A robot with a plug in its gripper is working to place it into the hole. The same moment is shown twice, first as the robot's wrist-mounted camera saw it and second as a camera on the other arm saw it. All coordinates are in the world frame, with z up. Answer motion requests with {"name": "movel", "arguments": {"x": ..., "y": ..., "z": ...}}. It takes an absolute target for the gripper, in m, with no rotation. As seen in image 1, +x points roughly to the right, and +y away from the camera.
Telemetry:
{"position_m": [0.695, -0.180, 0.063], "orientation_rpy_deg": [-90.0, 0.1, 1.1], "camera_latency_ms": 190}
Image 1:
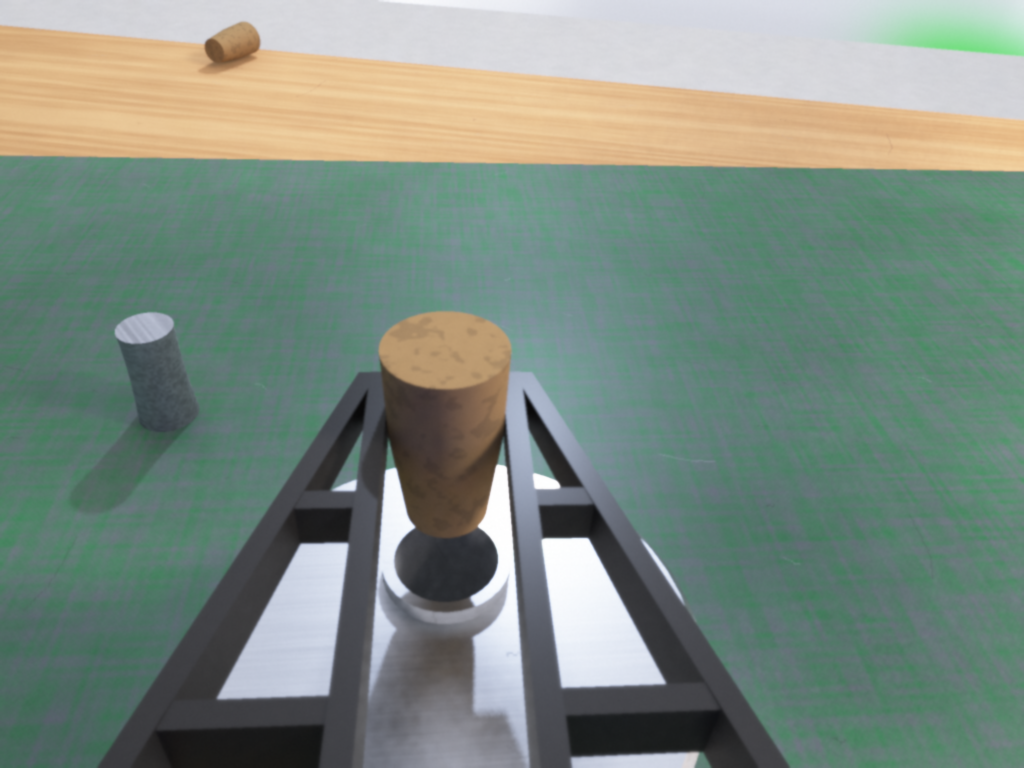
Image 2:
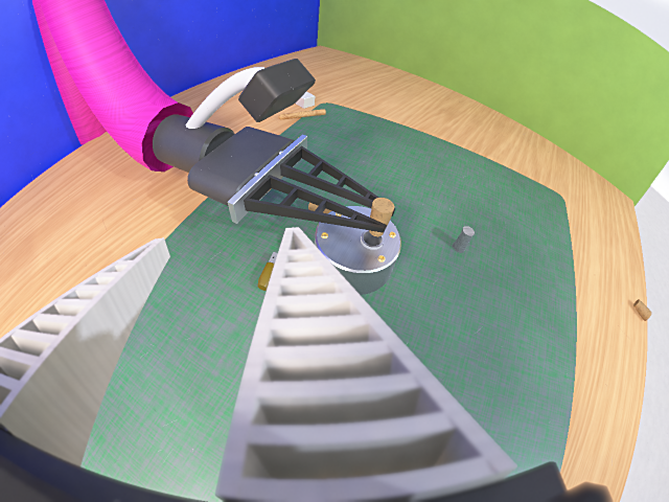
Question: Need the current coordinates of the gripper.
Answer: [0.695, -0.180, 0.063]
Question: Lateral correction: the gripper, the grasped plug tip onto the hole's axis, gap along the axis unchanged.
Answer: {"name": "movel", "arguments": {"x": 0.695, "y": -0.181, "z": 0.063}}
